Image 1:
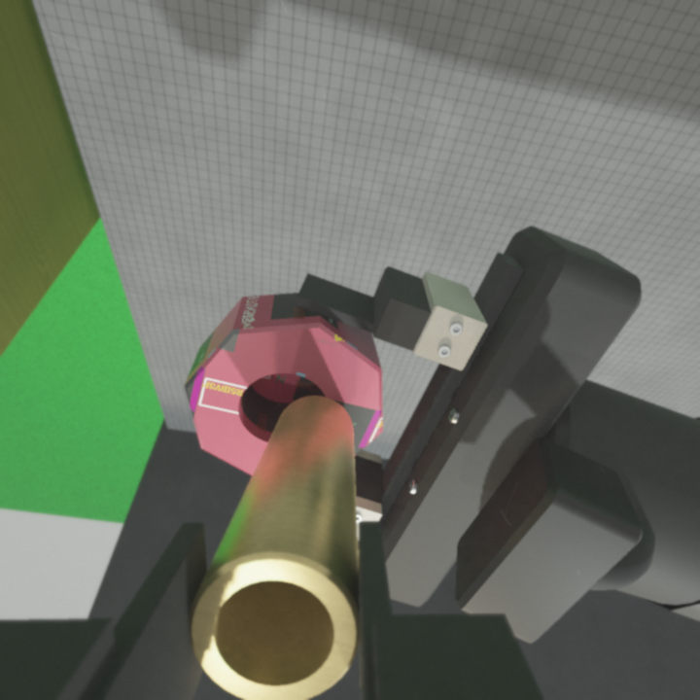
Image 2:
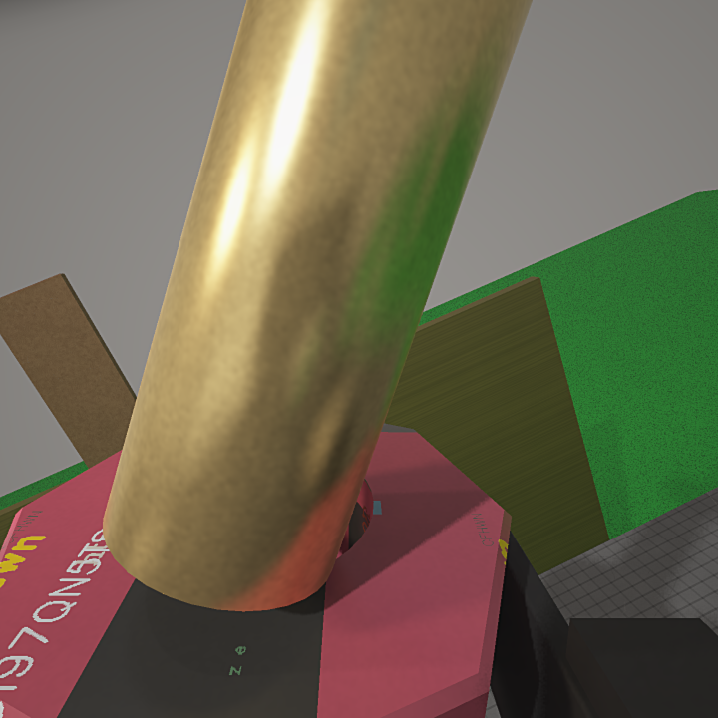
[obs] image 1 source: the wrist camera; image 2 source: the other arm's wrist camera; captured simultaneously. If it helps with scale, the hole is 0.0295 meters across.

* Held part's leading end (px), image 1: (315, 432)
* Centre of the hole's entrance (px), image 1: (283, 410)
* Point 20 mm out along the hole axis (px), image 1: (281, 453)
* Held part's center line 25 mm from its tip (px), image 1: (308, 464)
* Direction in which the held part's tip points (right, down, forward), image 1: [0.00, -0.17, 0.99]
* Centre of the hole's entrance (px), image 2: (268, 500)
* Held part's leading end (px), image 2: (227, 529)
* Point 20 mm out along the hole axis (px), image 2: (260, 366)
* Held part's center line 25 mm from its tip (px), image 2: (293, 318)
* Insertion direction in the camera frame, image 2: [-0.02, 0.94, 0.33]
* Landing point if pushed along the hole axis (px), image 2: (230, 562)
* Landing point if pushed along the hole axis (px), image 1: (314, 423)
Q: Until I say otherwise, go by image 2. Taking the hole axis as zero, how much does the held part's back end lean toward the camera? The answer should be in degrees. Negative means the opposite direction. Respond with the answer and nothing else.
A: -7
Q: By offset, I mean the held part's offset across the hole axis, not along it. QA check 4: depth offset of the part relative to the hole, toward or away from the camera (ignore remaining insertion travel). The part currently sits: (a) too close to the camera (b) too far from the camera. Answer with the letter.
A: a
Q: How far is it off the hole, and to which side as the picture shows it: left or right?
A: 5.2 mm to the left
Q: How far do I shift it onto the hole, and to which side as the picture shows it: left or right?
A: 5.2 mm to the right
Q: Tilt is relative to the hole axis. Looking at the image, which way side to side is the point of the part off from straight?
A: Left
